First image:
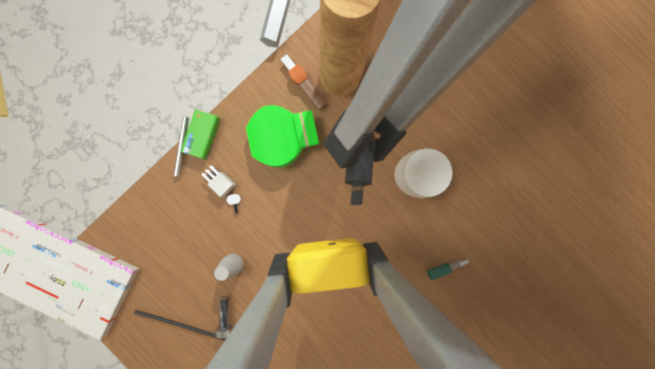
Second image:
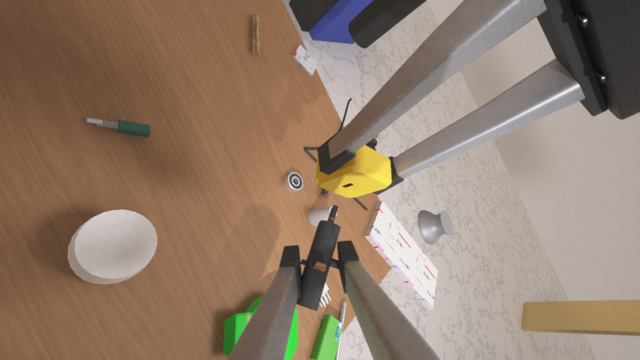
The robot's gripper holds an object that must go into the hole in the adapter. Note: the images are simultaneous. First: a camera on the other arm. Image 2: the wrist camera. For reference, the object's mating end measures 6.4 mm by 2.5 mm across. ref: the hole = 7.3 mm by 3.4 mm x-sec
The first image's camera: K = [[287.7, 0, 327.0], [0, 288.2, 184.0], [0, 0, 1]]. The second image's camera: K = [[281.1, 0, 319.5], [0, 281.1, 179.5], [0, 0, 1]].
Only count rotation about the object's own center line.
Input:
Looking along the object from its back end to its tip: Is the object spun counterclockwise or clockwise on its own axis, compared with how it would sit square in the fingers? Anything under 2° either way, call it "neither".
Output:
Clockwise
